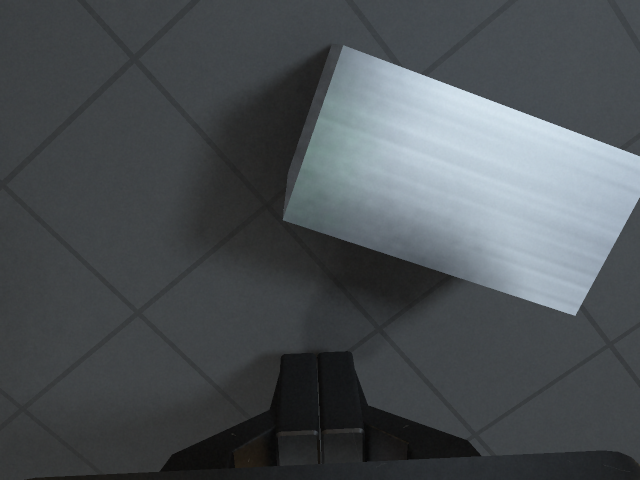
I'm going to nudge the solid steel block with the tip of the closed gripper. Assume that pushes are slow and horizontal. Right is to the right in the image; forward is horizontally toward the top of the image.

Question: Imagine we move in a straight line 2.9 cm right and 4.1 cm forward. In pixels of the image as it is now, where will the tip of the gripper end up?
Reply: [464, 197]

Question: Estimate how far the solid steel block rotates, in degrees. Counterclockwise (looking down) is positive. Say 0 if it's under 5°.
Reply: 23
